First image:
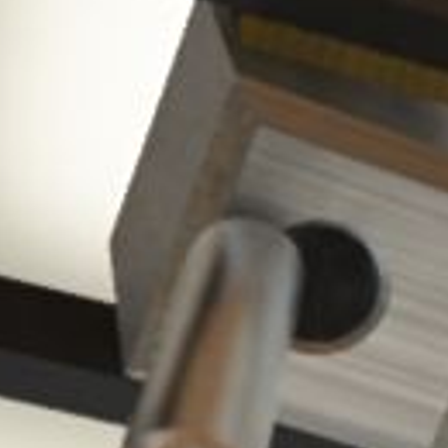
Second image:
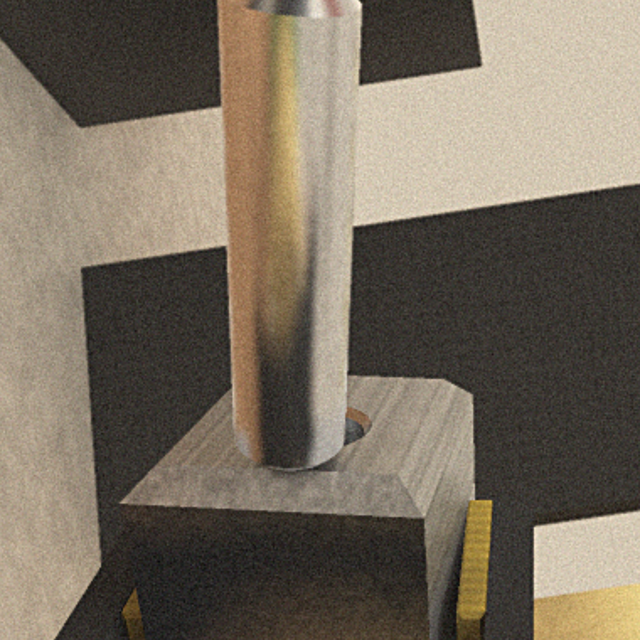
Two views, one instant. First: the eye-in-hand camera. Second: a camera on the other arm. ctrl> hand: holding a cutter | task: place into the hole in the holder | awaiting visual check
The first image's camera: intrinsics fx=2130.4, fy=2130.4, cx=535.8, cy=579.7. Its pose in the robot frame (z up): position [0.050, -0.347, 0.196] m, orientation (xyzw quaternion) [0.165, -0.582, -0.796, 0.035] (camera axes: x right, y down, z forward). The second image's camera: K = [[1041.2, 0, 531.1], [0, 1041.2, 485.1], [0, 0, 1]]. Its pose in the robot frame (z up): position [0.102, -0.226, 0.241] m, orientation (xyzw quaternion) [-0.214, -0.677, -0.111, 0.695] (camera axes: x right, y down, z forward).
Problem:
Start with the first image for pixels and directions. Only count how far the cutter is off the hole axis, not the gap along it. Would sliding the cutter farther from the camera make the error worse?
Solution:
No
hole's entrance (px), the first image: [320, 288]
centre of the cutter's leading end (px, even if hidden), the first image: [246, 269]
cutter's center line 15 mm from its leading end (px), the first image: [220, 359]
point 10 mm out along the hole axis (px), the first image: [338, 336]
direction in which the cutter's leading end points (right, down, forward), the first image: [0.00, -0.52, 0.85]
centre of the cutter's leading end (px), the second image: [290, 445]
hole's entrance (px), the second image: [309, 427]
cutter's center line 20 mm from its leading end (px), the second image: [290, 205]
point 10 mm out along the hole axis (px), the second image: [298, 313]
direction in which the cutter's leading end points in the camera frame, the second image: [-0.14, 0.79, 0.59]
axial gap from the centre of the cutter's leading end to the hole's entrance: 0.9 mm
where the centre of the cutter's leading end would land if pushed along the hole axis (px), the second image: [291, 455]
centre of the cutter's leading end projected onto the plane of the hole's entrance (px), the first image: [245, 265]
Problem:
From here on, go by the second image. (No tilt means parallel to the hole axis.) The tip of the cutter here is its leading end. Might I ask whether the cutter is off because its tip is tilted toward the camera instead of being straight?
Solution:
No
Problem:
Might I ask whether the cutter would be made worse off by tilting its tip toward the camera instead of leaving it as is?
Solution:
No
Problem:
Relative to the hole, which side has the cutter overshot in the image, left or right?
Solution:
Left
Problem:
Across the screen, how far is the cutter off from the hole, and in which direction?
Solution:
1.7 mm to the left
